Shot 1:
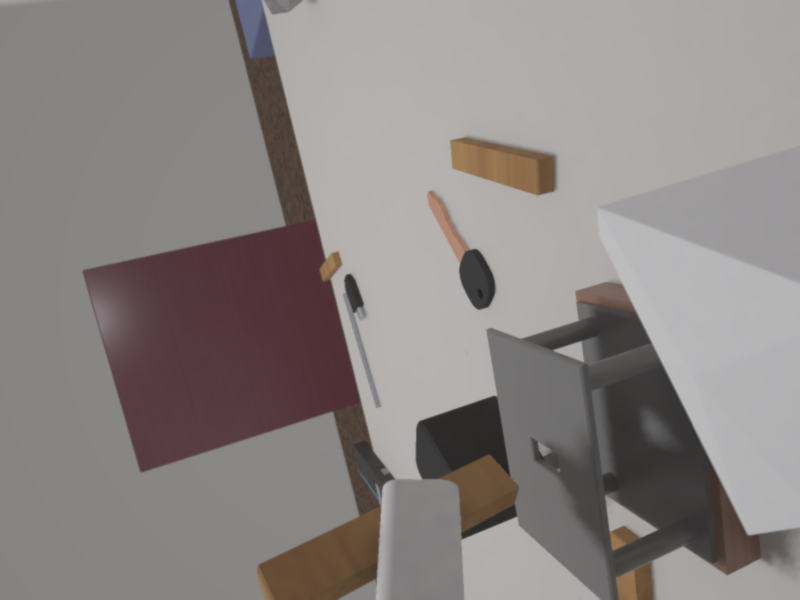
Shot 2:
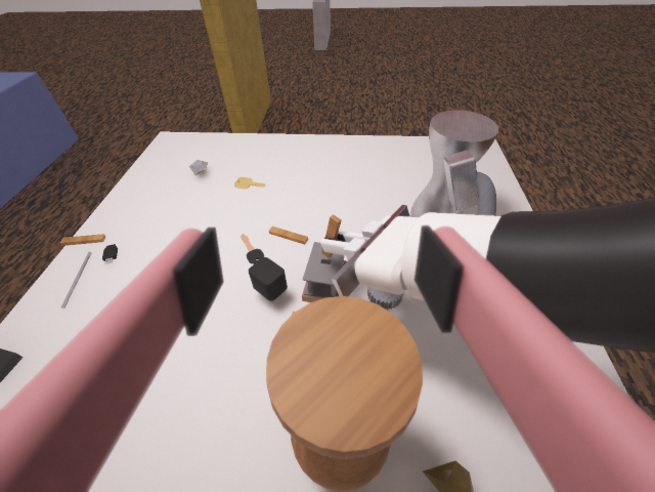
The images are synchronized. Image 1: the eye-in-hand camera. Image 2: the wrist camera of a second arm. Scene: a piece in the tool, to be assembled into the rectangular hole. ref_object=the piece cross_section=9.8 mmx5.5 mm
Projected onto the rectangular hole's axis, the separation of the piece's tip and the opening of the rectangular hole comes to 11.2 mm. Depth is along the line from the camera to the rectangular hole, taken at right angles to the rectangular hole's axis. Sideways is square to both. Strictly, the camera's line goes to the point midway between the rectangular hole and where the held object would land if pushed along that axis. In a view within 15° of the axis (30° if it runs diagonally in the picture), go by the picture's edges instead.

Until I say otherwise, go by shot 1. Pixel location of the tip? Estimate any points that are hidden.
(503, 478)
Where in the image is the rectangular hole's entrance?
(545, 458)
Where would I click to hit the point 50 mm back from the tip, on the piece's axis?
(282, 590)
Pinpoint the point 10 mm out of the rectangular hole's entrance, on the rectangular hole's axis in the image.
(505, 473)
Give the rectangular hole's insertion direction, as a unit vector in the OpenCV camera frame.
[0.92, -0.25, 0.31]
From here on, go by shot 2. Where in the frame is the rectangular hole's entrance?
(325, 261)
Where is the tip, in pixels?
(326, 254)
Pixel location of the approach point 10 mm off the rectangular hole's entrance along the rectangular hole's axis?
(325, 255)
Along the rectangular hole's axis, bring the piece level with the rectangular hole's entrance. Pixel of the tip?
(327, 261)
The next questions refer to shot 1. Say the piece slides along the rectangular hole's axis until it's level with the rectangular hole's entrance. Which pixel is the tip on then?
(548, 460)
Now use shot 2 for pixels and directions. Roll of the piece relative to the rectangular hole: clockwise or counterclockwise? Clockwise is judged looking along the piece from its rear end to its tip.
clockwise
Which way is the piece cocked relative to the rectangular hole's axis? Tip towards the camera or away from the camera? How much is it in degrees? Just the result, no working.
away, 1.5°
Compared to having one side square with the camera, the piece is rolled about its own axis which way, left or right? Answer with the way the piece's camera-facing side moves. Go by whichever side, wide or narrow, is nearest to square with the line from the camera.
left
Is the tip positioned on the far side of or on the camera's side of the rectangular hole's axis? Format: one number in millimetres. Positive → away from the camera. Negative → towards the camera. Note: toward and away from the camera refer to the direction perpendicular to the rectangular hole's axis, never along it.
-0.4
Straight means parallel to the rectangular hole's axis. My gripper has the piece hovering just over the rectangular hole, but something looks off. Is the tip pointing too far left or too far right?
Too far left.
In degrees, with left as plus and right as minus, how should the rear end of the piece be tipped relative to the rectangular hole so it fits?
+9.9°
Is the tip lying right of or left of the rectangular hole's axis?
right
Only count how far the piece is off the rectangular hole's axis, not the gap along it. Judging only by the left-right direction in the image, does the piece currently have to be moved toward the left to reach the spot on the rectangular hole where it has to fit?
Yes
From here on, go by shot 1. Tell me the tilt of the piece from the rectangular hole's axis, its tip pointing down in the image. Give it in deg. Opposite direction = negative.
-4.6
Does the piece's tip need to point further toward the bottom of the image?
Yes
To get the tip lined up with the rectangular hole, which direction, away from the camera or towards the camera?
away
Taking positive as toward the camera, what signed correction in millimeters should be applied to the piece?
-0.9 mm
